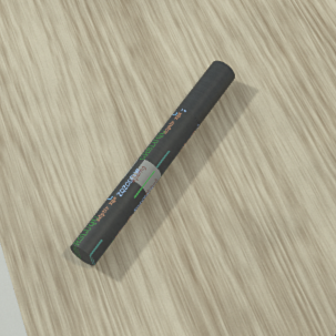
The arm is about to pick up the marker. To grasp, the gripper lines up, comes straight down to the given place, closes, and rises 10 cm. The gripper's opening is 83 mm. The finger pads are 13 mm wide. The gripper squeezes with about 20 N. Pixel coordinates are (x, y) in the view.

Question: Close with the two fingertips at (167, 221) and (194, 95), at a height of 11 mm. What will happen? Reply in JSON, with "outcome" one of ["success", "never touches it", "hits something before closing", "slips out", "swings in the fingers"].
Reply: {"outcome": "hits something before closing"}
